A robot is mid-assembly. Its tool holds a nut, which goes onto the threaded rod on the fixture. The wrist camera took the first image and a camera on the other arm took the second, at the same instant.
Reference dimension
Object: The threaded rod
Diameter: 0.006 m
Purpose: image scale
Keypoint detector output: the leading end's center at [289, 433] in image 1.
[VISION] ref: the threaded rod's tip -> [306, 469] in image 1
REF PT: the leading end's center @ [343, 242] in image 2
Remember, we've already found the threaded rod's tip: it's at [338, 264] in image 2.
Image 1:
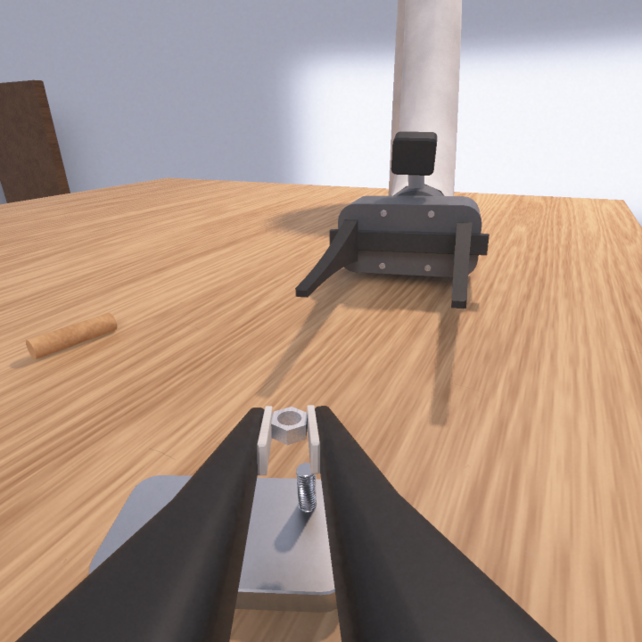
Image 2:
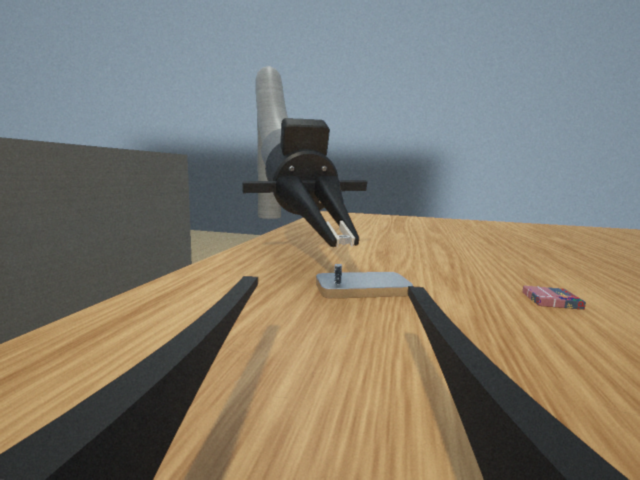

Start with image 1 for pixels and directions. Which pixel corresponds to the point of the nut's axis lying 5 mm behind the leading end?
[289, 418]
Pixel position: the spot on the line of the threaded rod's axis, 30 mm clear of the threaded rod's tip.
[302, 384]
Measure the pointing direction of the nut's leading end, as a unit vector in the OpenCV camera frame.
[-0.01, 0.92, 0.40]
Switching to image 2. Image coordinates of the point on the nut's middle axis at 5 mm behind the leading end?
[343, 236]
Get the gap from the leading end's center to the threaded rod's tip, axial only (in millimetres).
16.2 mm
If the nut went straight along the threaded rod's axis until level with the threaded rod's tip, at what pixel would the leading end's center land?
[342, 263]
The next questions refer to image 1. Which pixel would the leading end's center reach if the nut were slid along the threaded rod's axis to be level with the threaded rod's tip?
[292, 477]
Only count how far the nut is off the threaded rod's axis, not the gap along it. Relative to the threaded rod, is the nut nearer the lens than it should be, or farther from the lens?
Nearer
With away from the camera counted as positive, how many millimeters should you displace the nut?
2.9 mm
